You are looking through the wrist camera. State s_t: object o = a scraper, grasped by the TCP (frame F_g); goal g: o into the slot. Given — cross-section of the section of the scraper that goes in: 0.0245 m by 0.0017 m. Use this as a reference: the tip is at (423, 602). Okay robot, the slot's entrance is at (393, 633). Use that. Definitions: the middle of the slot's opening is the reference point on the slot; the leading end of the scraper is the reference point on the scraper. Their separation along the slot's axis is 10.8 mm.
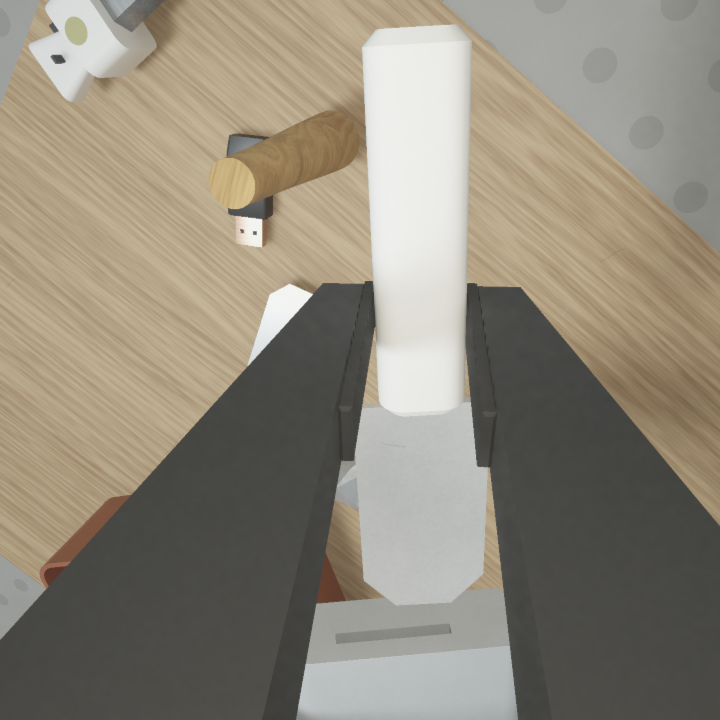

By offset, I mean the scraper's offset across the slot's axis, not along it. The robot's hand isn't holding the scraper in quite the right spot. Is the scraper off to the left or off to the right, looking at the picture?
It's off to the right.

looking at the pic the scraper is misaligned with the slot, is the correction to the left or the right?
to the left

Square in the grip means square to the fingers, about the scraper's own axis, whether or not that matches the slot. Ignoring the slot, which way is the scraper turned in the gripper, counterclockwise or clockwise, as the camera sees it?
It's turned counterclockwise in the gripper.

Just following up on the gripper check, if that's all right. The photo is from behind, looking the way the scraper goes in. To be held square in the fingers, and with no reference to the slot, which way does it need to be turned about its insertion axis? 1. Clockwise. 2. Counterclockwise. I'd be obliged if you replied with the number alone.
1
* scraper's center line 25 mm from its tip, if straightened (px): (422, 509)
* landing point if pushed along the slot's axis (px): (423, 638)
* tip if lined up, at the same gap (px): (391, 598)
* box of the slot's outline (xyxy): [335, 623, 451, 644]

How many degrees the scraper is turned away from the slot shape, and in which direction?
3° clockwise

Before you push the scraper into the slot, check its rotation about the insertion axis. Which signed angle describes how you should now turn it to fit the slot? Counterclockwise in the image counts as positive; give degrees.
+3°

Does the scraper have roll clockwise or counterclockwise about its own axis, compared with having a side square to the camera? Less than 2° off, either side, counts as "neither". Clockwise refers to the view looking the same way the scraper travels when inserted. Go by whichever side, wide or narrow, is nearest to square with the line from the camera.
counterclockwise

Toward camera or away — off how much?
1.2 mm toward the camera.
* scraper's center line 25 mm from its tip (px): (422, 509)
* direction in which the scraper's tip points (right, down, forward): [0.05, 0.89, 0.44]
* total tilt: 0°
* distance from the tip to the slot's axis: 6.8 mm
